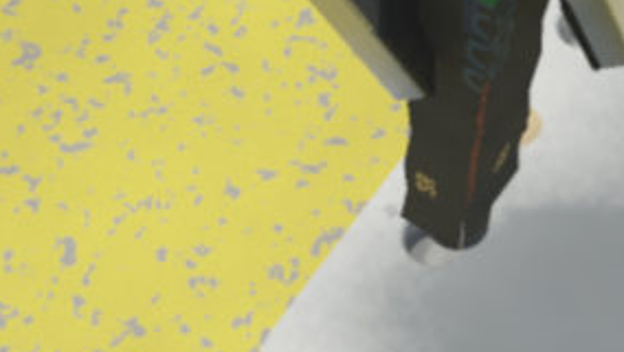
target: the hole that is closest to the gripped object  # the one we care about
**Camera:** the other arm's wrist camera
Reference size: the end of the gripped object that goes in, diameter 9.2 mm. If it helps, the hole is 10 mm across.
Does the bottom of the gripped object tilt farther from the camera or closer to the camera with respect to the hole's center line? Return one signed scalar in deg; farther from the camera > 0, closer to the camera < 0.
1
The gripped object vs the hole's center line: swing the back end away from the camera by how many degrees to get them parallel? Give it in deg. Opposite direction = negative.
1
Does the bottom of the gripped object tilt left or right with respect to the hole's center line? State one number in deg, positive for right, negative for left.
-7
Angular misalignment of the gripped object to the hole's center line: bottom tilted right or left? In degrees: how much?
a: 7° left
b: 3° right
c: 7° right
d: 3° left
a
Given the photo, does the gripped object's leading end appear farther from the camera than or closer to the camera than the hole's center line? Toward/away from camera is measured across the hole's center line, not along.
closer
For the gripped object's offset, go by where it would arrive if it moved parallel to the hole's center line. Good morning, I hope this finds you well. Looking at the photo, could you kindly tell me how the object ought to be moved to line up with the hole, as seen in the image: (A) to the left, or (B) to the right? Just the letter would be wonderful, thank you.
A
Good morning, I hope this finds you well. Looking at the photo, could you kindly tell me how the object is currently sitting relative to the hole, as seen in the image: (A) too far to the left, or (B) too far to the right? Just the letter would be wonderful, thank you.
B
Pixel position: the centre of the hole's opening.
(436, 235)
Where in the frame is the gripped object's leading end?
(456, 223)
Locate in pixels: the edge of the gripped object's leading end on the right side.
(486, 222)
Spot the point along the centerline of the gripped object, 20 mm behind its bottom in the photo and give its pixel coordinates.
(466, 145)
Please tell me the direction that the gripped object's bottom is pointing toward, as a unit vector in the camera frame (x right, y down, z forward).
[-0.09, 0.53, 0.84]
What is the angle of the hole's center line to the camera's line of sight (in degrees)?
30
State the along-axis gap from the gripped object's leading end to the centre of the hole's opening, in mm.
11
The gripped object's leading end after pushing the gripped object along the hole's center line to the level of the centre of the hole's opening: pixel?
(460, 262)
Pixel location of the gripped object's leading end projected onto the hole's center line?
(431, 196)
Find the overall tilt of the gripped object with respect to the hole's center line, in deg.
7
